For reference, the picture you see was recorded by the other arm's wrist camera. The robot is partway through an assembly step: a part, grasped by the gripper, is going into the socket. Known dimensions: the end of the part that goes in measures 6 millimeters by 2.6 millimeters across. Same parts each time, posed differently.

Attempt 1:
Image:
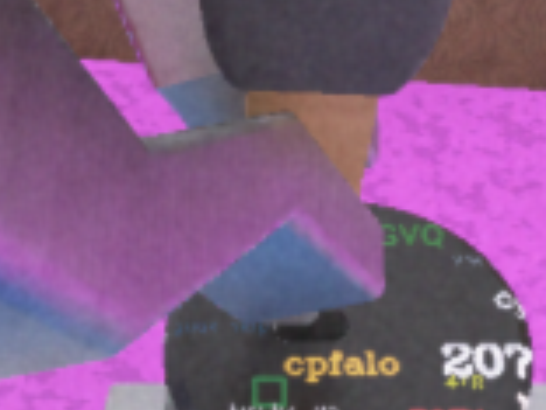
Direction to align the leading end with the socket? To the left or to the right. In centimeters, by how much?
0.25 cm right
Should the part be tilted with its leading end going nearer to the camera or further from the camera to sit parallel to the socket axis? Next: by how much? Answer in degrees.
7.9° nearer

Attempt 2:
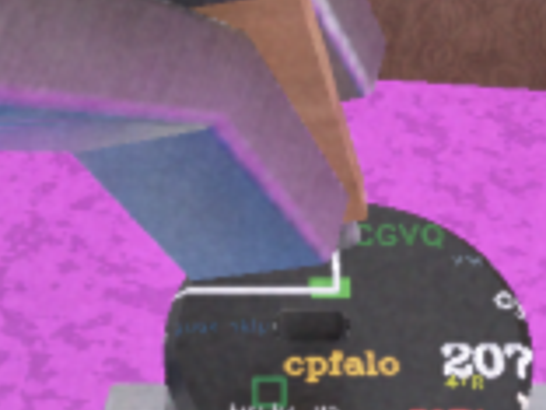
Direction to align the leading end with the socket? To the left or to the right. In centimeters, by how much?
0.09 cm left
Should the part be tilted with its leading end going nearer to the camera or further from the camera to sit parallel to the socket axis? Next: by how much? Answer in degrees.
9.3° nearer

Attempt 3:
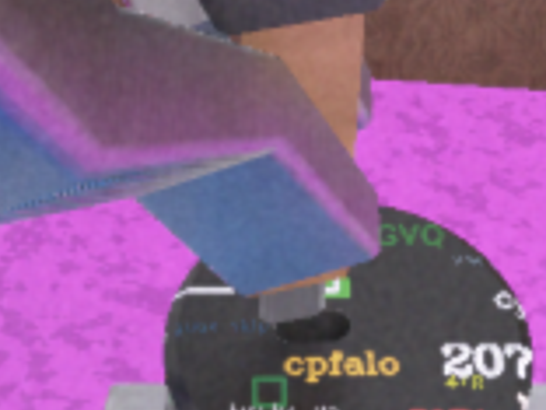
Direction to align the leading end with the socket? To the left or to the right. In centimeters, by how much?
0.19 cm right
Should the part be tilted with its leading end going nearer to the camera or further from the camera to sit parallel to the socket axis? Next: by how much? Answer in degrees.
0.5° further

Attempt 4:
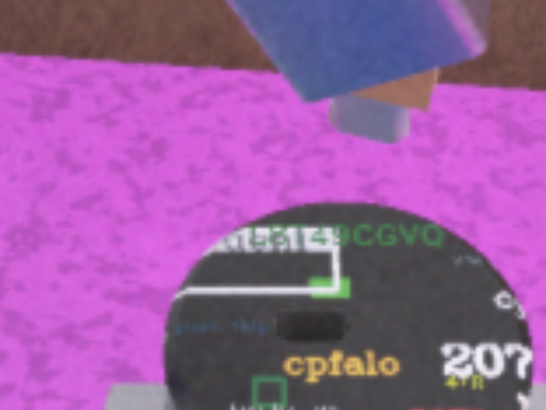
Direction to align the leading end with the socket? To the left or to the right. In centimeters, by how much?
0.35 cm left
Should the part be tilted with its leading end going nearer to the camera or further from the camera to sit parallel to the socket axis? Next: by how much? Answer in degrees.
5.7° nearer

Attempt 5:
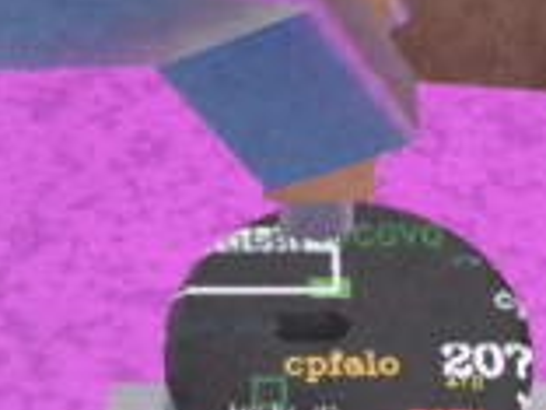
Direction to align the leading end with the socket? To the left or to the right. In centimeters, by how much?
0.01 cm right
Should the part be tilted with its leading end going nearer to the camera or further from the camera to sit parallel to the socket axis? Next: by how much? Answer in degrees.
0.1° further

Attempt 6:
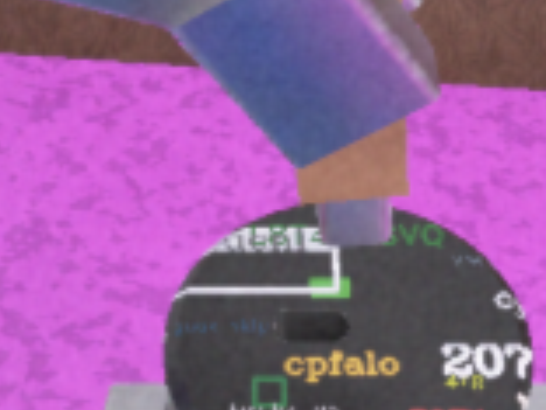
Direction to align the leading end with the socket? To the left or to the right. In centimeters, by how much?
0.33 cm left
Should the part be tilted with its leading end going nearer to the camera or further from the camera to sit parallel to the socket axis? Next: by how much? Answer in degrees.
8.4° further
